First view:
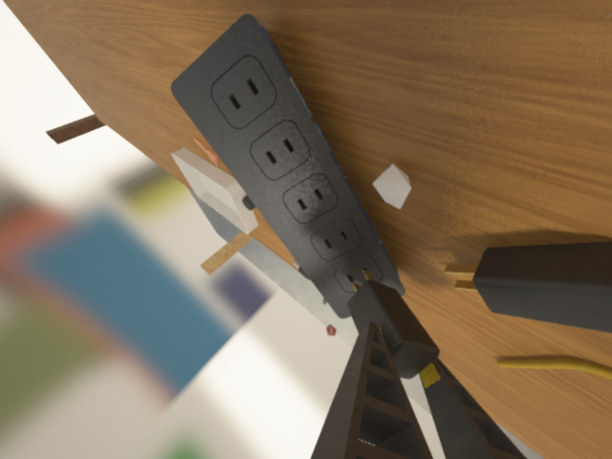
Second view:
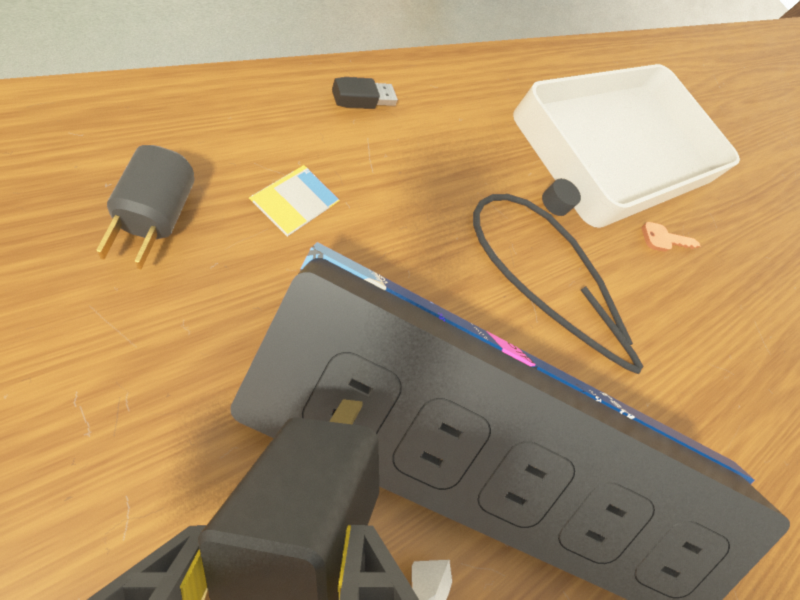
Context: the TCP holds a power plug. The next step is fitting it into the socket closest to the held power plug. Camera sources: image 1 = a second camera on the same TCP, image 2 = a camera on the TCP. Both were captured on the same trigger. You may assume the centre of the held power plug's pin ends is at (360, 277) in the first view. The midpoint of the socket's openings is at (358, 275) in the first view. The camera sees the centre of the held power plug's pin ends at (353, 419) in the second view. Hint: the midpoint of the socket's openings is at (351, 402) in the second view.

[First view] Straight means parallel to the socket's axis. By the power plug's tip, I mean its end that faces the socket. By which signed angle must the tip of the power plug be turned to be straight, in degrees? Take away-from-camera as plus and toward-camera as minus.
+7°
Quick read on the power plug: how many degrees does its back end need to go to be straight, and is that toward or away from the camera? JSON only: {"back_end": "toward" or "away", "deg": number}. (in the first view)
{"back_end": "toward", "deg": 7}
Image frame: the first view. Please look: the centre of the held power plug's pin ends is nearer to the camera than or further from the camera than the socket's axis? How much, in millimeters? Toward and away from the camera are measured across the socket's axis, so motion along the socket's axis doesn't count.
3 mm nearer
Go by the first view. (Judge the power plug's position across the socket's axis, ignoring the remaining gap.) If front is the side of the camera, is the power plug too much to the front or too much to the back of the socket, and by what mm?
Too much to the front, 3 mm.
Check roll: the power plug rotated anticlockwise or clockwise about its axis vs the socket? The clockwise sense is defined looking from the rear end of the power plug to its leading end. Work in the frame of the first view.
Anticlockwise
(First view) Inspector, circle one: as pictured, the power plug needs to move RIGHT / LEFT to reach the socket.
Left
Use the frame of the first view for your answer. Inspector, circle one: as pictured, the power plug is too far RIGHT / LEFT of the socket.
Right
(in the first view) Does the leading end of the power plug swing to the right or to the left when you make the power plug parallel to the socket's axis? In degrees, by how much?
10° right
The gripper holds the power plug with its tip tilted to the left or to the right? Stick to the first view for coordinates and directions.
The tip is tilted to the left.
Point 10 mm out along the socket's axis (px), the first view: (360, 284)
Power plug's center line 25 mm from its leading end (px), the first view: (375, 304)
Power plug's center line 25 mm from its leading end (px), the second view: (325, 471)
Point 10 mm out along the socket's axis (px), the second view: (348, 418)
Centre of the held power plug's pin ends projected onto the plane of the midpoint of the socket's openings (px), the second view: (355, 409)
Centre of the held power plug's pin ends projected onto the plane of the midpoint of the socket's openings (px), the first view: (358, 272)
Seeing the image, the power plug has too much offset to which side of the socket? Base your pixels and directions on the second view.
The right
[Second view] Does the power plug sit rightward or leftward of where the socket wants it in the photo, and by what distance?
Rightward, 2 mm
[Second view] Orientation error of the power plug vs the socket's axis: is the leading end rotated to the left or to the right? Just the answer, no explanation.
Right
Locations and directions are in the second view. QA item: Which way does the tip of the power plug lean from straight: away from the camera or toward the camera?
The tip leans 5° toward the camera.
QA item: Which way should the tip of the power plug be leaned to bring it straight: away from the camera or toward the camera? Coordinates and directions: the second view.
The tip should be leaned 5° away from the camera.
